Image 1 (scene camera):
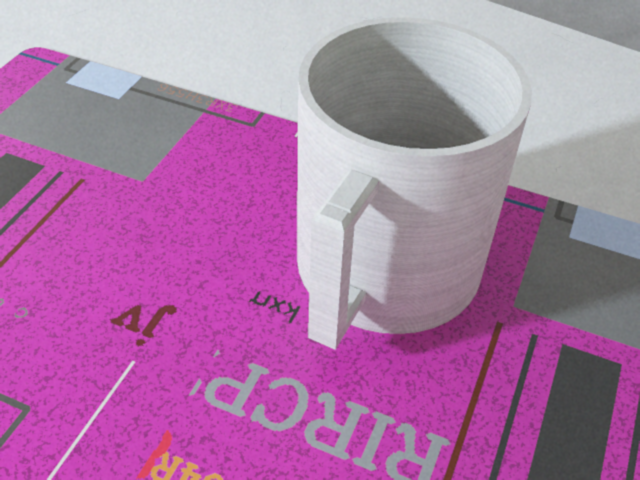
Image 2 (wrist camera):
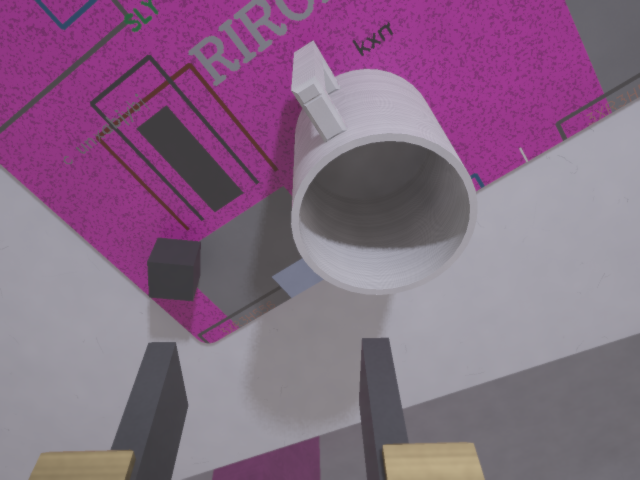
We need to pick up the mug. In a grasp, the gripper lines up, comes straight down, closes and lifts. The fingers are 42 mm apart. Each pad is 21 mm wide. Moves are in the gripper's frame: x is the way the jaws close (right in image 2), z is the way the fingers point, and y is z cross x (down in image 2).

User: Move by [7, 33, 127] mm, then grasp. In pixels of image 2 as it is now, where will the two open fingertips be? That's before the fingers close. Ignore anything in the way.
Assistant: [259, 221] and [349, 219]

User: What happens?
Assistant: It's held firmly, and lifts cleanly.

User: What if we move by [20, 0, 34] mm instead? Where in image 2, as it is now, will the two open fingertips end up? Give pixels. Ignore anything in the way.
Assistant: [273, 285] and [417, 282]

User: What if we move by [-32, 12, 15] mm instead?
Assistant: [81, 365] and [236, 362]
